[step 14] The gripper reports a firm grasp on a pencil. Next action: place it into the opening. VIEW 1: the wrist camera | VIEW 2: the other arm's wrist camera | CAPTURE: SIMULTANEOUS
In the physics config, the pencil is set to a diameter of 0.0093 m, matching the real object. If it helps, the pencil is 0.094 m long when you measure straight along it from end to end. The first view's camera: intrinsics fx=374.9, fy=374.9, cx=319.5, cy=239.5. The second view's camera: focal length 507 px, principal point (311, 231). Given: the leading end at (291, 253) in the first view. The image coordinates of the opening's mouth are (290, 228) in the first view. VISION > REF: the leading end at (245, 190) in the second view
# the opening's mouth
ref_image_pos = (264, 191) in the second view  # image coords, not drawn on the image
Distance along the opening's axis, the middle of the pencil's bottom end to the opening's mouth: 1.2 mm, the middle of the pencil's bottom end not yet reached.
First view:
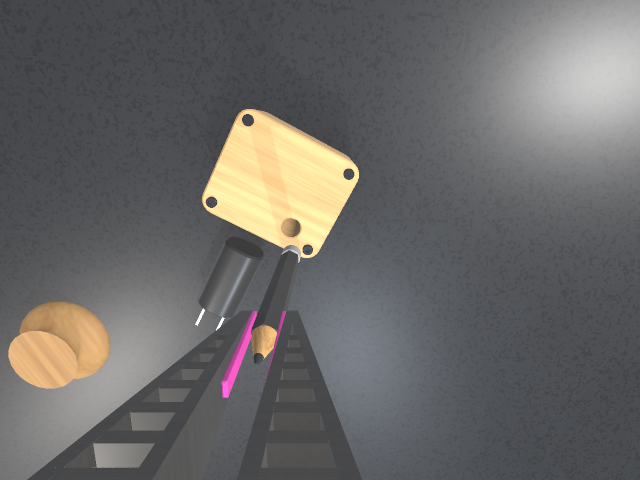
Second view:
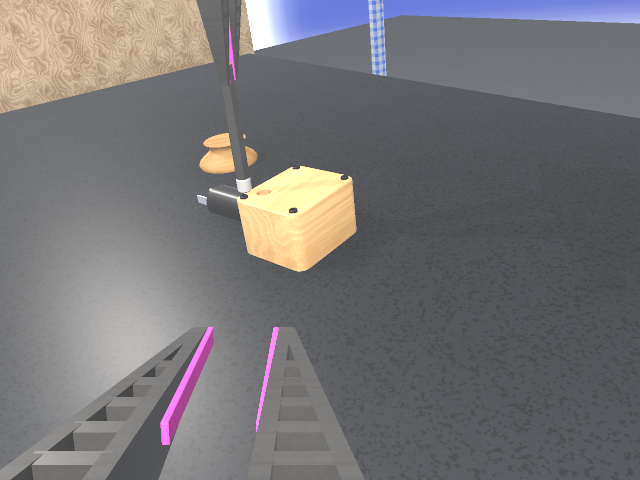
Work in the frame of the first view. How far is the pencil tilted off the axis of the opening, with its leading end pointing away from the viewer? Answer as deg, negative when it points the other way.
+1
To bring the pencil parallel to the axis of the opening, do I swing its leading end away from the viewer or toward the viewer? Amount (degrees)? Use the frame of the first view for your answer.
Toward, 1°
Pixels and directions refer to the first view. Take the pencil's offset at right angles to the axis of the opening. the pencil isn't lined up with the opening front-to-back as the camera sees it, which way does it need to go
forward, toward the camera
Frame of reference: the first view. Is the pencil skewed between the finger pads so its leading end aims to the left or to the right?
Right
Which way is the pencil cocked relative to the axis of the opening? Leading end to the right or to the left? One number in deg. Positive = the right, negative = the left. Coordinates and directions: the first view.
+2
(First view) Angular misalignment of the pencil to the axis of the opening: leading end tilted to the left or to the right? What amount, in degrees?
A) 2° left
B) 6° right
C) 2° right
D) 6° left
C
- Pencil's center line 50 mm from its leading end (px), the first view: (278, 294)
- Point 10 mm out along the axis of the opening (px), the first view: (289, 233)
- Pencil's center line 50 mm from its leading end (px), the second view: (232, 115)
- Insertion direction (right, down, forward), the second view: [0.12, 0.86, 0.49]
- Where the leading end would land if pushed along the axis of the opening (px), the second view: (245, 192)
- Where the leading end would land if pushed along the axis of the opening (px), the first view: (292, 252)
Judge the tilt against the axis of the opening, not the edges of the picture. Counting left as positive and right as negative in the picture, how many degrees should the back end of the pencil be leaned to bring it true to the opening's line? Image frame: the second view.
2°
